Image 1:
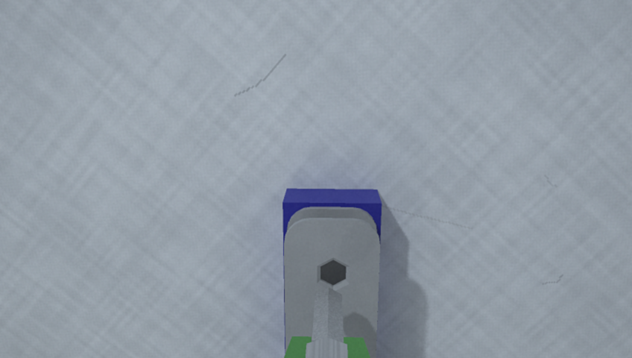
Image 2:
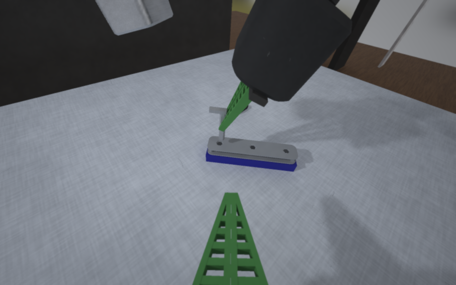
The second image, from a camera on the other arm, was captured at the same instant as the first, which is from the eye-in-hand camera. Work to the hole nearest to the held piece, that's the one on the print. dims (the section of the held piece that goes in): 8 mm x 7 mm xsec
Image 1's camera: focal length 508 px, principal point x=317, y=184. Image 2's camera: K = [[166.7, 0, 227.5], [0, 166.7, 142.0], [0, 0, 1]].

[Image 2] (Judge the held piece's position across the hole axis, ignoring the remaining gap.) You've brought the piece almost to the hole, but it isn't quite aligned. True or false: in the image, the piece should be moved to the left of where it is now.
True

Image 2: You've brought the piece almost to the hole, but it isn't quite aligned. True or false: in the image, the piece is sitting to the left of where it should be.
False

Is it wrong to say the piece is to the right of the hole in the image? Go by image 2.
No

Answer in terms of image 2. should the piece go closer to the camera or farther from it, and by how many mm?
farther from the camera, 2 mm

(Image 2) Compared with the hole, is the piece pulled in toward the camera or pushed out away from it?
Pulled in

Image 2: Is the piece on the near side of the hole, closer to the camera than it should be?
Yes
